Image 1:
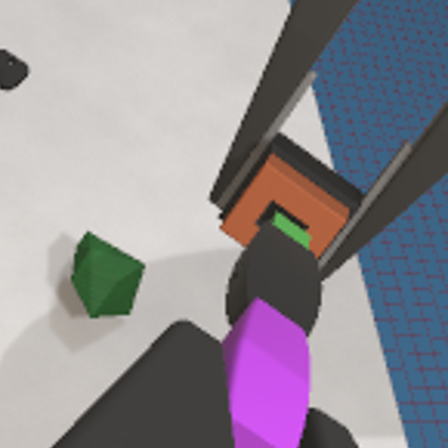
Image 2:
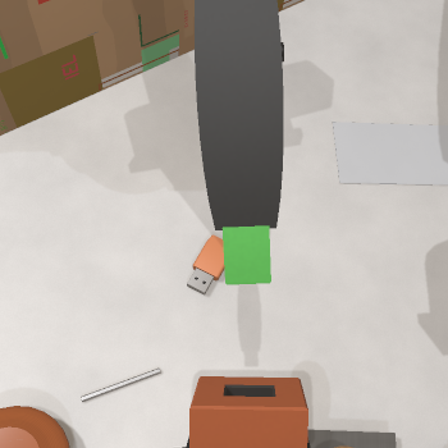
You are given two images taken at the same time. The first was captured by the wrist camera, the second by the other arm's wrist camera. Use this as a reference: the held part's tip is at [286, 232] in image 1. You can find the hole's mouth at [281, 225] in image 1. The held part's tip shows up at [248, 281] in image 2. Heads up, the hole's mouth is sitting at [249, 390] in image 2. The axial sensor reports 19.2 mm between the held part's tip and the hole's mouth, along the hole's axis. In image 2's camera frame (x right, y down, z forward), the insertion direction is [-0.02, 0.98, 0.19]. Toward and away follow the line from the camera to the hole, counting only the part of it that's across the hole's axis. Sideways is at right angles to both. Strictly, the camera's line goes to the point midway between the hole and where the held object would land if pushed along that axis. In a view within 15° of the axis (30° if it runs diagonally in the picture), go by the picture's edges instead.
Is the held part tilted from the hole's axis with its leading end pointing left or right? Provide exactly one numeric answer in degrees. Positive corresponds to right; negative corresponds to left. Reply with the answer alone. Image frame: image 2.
3

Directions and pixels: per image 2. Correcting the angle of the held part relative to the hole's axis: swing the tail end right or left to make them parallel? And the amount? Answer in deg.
3 deg right

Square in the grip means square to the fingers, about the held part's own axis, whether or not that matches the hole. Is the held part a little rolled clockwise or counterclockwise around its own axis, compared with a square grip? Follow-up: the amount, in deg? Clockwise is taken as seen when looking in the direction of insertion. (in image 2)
5 deg counterclockwise

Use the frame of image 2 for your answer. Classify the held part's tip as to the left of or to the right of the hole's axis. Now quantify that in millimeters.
0.5 mm left

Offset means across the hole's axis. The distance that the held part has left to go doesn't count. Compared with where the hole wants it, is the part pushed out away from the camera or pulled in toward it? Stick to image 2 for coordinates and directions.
Pulled in

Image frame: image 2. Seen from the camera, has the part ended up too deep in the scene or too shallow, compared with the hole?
Too shallow
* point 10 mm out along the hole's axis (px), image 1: [274, 239]
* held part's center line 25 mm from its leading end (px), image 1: [277, 279]
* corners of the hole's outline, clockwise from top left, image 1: [272, 202], [306, 226], [290, 248], [256, 223]
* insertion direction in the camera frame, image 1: [0.18, -0.36, 0.92]
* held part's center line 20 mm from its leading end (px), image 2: [242, 147]
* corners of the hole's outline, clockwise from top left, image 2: [226, 385], [272, 386], [273, 396], [225, 395]
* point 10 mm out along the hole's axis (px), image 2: [250, 332]
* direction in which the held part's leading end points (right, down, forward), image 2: [0.04, 0.98, 0.21]
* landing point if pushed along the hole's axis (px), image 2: [246, 400]
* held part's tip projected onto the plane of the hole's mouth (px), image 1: [298, 206]

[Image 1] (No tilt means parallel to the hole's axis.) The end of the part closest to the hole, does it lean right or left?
It leans left.

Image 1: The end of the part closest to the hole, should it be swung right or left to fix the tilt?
It should be swung right.
